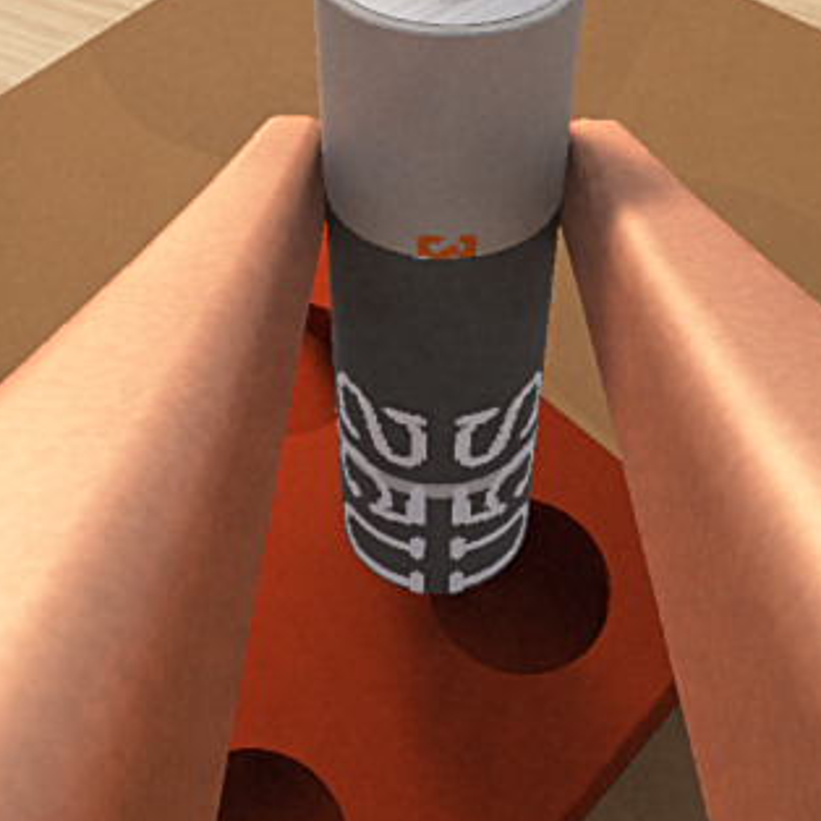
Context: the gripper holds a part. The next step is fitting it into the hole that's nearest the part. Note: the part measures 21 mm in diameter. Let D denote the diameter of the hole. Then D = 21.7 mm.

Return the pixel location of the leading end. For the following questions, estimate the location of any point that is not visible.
(434, 512)
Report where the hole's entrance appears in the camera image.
(519, 581)
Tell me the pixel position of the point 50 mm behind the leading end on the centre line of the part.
(444, 166)
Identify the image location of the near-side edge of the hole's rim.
(506, 673)
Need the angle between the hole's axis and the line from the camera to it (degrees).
25°
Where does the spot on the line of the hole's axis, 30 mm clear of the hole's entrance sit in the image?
(549, 449)
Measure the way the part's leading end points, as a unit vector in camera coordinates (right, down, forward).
[-0.01, 0.78, 0.62]
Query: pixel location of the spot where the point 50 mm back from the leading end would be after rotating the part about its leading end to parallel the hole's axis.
(463, 224)
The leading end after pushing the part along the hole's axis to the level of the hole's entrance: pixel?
(431, 548)
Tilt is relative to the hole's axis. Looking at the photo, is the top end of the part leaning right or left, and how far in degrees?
Left, 3°
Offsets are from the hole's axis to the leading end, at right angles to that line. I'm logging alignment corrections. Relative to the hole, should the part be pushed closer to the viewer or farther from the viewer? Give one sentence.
It should be pushed closer to the viewer.
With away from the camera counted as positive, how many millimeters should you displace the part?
-1.8 mm
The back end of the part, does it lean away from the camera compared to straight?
Yes
